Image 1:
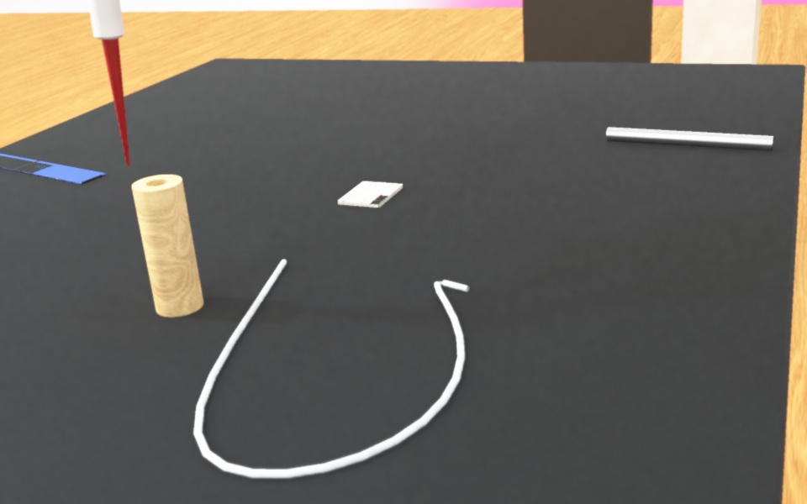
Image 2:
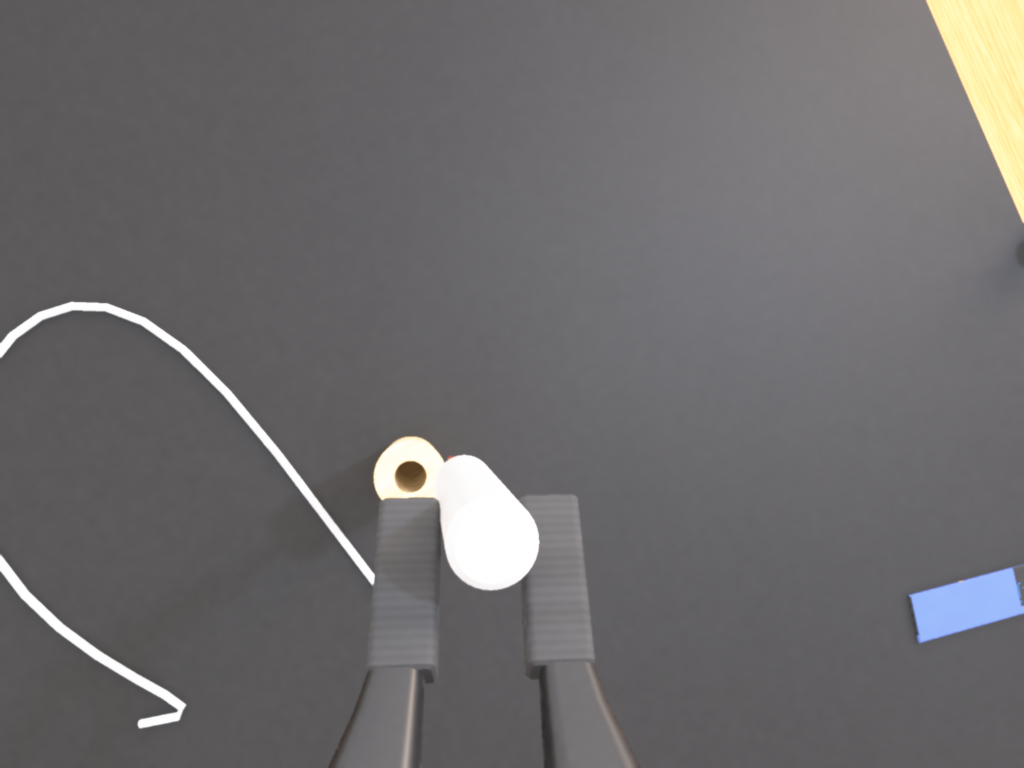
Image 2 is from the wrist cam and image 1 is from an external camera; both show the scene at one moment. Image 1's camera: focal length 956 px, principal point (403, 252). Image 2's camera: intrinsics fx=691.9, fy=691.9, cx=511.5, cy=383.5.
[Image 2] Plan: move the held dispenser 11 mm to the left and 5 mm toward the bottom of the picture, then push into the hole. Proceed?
No. Tilt the held dispenser's rear end 3 deg toward the top of the picture, pivoting on its tip. Then make that move, and slide it straight in.
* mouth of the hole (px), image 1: (157, 182)
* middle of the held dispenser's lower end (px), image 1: (128, 165)
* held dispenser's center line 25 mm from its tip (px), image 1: (119, 104)
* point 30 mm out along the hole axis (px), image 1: (143, 110)
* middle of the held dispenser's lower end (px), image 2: (450, 458)
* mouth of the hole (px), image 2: (410, 476)
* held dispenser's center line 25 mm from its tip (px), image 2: (456, 468)
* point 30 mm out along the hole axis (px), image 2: (410, 486)
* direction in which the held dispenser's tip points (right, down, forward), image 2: [-0.14, 0.01, 0.99]
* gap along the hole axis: 7 mm
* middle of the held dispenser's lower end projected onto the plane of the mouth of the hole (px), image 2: (449, 457)
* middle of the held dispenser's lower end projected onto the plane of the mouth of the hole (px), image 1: (131, 181)
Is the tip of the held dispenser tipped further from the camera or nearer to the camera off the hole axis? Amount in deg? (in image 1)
1 deg nearer
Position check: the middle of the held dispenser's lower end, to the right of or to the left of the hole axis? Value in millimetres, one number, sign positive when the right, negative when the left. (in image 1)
-10
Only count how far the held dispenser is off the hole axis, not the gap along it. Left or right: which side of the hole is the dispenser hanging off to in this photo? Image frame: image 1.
left
